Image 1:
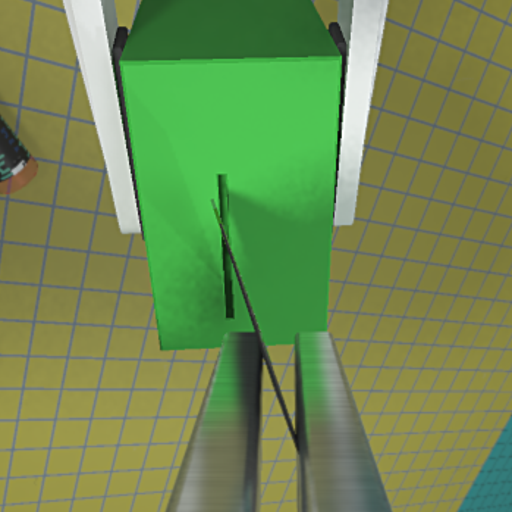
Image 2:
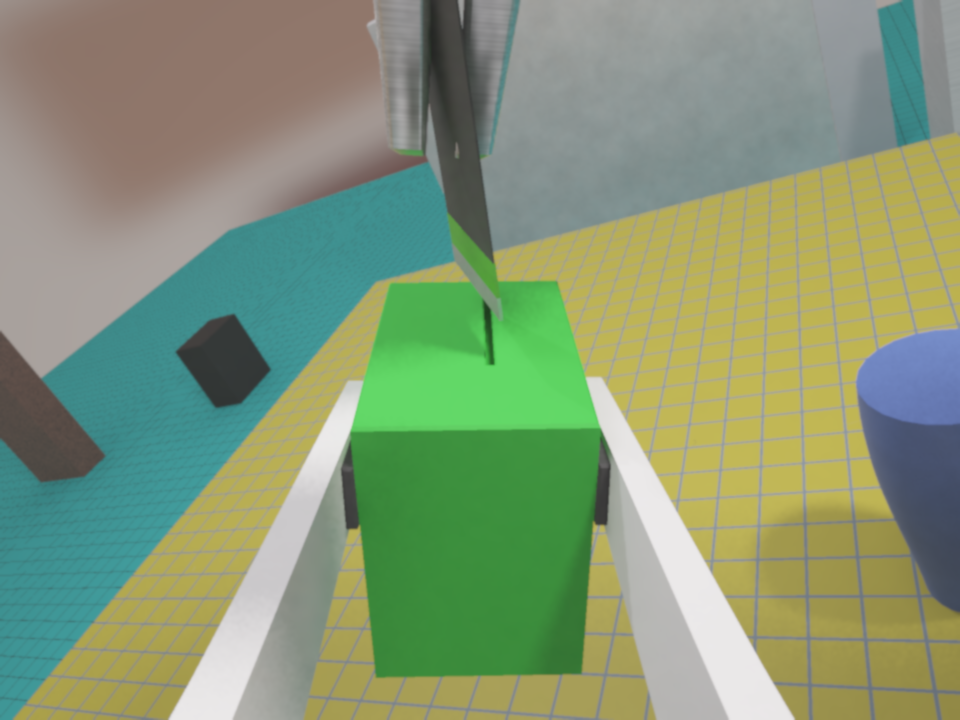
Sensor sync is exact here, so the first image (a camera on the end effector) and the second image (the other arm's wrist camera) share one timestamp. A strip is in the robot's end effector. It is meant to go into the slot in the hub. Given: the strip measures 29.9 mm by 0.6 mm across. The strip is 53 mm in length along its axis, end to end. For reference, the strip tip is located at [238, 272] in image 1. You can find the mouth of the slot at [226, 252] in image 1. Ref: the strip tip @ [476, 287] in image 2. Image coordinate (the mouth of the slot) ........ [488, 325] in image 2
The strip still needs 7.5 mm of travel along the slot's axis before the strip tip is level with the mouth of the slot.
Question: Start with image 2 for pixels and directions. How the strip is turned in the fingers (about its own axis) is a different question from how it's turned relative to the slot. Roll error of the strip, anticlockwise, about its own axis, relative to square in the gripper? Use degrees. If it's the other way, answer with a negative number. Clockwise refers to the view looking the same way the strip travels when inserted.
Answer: 16
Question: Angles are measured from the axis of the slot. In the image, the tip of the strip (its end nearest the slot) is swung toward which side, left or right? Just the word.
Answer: right
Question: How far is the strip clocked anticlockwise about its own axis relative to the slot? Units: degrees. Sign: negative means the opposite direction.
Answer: 15
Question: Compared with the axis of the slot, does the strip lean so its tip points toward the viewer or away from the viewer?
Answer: away
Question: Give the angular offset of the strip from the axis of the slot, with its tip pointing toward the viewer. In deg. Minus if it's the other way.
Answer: -2
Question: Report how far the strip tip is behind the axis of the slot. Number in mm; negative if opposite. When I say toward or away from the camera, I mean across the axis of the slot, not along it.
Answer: 0.0
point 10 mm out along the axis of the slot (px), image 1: [227, 279]
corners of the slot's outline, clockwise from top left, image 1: [217, 175], [225, 175], [233, 318], [226, 318]
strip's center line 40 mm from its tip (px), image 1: [284, 408]
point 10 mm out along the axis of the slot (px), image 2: [488, 274]
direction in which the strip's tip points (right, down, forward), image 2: [0.14, 0.86, 0.49]
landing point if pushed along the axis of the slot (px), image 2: [477, 326]
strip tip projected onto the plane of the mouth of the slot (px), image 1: [236, 251]
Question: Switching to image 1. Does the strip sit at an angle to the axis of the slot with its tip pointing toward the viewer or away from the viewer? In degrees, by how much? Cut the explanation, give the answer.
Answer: away, 2 degrees
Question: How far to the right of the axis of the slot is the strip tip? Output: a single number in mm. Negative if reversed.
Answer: 2.1
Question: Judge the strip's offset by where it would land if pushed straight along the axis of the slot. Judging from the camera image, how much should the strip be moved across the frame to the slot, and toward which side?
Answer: 2.1 mm toward the left
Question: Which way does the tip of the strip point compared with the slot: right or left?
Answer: Left
